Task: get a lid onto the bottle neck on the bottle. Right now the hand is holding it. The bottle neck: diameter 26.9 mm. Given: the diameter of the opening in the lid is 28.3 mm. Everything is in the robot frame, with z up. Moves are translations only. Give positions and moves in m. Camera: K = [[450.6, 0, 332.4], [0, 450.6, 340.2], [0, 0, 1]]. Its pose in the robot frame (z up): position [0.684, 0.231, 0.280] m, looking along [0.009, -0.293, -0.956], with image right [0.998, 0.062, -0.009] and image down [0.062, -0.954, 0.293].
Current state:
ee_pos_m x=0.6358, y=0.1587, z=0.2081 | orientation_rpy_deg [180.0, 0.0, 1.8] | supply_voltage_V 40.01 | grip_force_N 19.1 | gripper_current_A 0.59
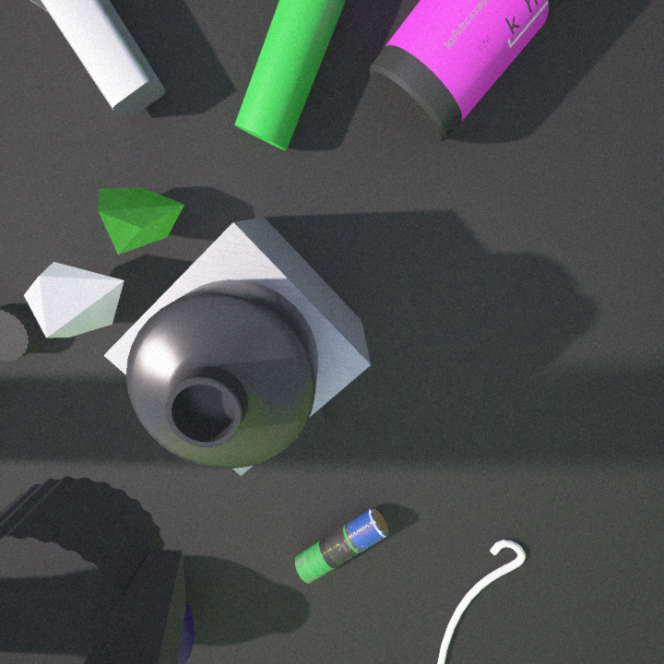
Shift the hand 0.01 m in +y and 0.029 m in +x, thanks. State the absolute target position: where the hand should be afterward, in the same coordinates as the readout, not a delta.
x=0.6648, y=0.1687, z=0.2081
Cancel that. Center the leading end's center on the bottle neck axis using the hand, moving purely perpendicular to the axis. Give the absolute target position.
x=0.6419, y=0.1573, z=0.2081
